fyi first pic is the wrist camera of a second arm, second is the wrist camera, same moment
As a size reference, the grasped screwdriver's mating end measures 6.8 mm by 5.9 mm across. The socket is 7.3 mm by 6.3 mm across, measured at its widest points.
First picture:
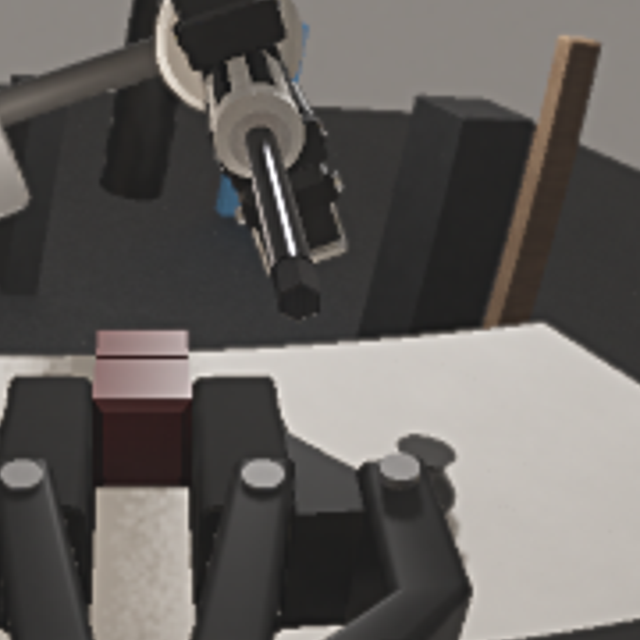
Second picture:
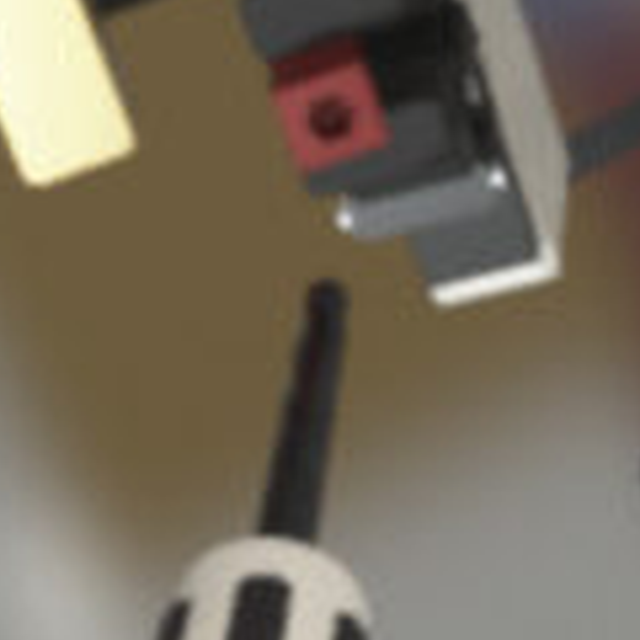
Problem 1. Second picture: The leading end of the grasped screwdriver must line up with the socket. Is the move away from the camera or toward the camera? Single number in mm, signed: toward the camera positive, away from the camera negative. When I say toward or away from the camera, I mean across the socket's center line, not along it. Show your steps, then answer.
The second picture: tip at (327, 297), socket at (330, 118)
The first picture: tip at (300, 303), socket at (142, 372)
Let g be the gap along the axis, d the offset away from the second picture's camera, and s the offset to the right in the second picture
s ≈ -4.7 mm
In the second picture it looks 24.0 mm out along the axis: 0.28 g + 0.96 d + 0.04 s = 24.0
In the first picture it looks 9.6 mm out along the axis: 0.41 g + 0.16 d - 0.9 s = 9.6
Solving: g = 3.7 mm, d = 24.1 mm
=> 24.1

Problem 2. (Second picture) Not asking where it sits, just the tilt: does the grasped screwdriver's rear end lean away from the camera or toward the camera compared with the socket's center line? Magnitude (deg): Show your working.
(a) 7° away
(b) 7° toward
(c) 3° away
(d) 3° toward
Tip at (327, 297)
50 mm back along its center line: (293, 493)
If it were straight, that would be at (352, 468)
The difference has a component of 17.5 px away from the camera
At about 7.91 px/mm, that's 17.5 / 7.91 = 2.2 mm
Its rear end leans asin(2.2 / 50) = 3° that way, so its tip points toward the camera
=> c

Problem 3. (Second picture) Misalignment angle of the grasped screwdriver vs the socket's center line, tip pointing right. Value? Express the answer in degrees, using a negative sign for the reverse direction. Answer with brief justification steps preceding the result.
Tip at (327, 297)
50 mm back along its center line: (293, 493)
If it were straight, that would be at (352, 468)
The difference has a component of 63.4 px left
At about 9.11 px/mm, that's 63.4 / 9.11 = 7.0 mm
Its rear end leans asin(7.0 / 50) = 8° that way, so its tip points right
=> 8
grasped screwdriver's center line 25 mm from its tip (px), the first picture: (283, 232)
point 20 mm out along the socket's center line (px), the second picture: (340, 162)
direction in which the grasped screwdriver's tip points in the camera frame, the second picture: [0.11, -0.33, 0.94]
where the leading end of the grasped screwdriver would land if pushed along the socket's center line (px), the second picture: (326, 286)
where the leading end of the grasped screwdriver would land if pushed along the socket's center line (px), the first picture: (304, 313)

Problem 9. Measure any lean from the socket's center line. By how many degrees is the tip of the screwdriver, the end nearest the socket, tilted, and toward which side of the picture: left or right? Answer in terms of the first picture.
3° to the left

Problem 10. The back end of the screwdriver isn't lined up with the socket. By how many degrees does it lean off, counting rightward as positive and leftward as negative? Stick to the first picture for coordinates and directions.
+3°

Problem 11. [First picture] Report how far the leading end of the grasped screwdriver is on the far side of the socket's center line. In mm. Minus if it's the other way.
-4.2

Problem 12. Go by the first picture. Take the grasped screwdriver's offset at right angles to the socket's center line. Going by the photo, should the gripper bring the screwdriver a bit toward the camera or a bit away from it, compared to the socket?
A bit away from the camera, 4.2 mm.

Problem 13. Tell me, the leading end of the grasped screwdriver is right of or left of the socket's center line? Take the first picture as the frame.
right
